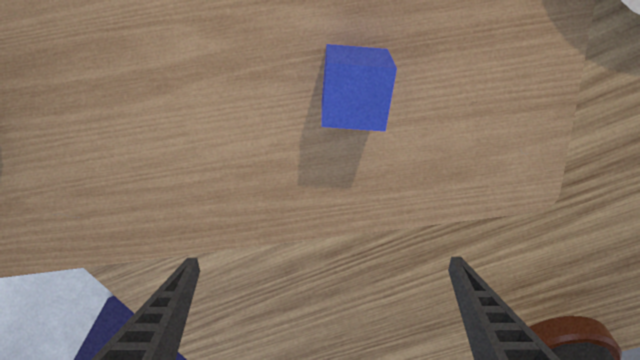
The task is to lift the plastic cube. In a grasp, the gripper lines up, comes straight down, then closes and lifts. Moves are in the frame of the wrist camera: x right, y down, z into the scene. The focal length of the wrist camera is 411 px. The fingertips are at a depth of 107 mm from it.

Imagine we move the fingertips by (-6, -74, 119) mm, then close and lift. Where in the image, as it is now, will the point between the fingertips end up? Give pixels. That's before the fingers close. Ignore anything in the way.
(310, 84)

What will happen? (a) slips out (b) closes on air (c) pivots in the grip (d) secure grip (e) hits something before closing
e

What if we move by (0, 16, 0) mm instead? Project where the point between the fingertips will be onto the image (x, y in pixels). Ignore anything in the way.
(323, 325)

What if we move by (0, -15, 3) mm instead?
(323, 206)
